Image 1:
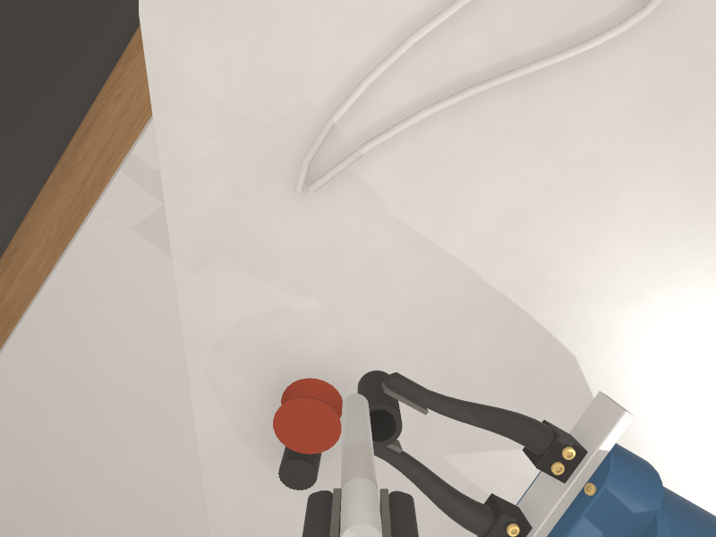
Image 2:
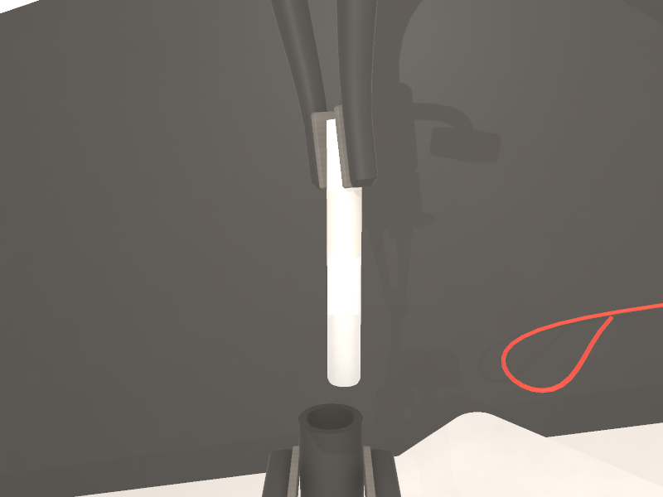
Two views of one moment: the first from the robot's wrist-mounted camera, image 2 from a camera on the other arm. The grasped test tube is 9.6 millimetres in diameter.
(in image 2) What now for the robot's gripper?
Move the grasped test tube 4 mm to the left and 13 mm toward the viewer. Then push it straight in.
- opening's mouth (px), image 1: (379, 425)
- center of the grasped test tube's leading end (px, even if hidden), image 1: (355, 404)
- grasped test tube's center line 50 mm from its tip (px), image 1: (358, 482)
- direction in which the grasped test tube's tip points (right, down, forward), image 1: [-0.02, -0.16, 0.99]
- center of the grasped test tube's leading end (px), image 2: (343, 380)
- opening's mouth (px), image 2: (330, 417)
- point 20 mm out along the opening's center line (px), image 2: (329, 345)
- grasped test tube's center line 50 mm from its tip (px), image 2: (344, 210)
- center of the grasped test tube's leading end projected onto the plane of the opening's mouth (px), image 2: (344, 396)
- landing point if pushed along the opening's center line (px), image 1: (355, 399)
